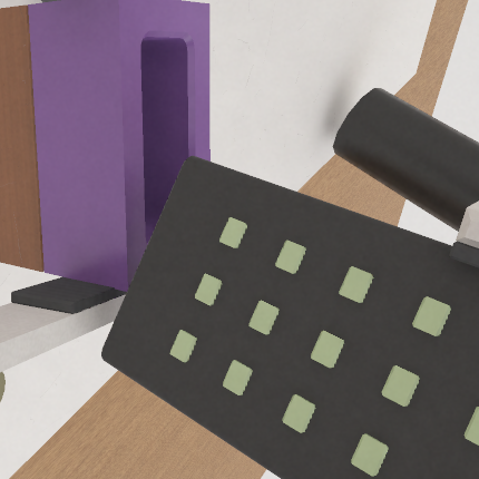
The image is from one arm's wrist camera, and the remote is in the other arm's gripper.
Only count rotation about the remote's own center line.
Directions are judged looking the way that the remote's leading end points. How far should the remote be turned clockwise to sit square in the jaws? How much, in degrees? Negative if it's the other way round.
-24

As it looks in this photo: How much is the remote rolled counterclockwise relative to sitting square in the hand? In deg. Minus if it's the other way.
-24

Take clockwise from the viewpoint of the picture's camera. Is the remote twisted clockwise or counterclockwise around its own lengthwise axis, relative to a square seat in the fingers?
clockwise
